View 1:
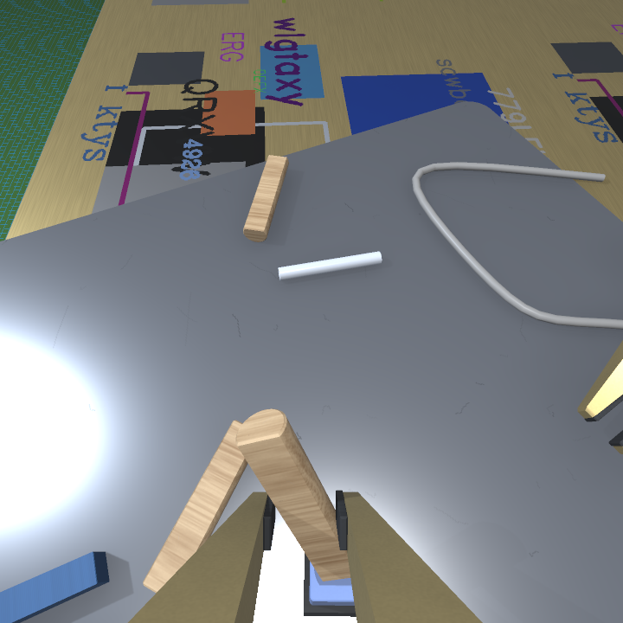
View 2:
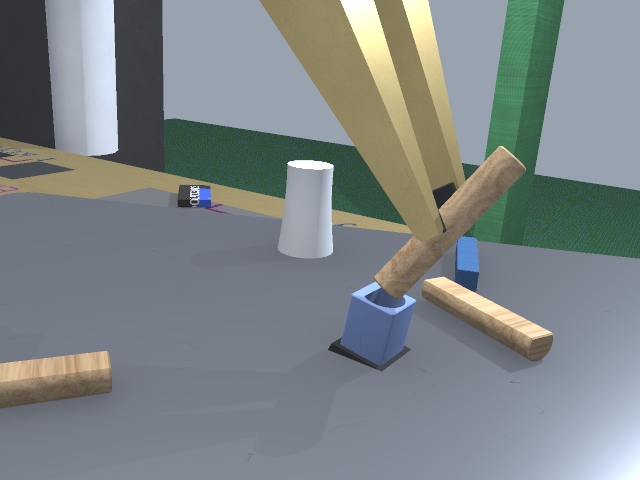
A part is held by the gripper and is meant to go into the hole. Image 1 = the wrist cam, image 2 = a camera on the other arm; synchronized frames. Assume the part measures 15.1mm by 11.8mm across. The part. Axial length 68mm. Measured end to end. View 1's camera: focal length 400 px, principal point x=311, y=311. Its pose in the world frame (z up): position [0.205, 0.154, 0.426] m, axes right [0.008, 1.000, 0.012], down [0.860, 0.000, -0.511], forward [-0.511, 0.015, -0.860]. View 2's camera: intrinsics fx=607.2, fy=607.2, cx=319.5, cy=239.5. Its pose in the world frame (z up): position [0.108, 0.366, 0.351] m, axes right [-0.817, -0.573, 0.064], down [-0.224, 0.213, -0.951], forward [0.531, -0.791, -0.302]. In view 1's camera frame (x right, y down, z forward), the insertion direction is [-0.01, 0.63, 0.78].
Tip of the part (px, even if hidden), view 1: x=340, y=566
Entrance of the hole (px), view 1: x=338, y=567
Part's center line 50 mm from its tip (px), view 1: x=285, y=472
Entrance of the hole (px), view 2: x=384, y=296
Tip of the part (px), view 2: x=385, y=286
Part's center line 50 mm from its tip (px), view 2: x=476, y=192
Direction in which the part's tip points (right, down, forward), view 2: [-0.66, 0.72, 0.22]
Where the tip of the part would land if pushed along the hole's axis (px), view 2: x=382, y=296
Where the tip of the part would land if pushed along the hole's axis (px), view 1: x=339, y=568
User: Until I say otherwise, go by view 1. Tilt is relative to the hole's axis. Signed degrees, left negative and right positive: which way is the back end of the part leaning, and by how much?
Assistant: -21.2°
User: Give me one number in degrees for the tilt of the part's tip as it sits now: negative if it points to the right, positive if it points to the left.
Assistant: -21.2°
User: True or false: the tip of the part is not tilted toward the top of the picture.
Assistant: True
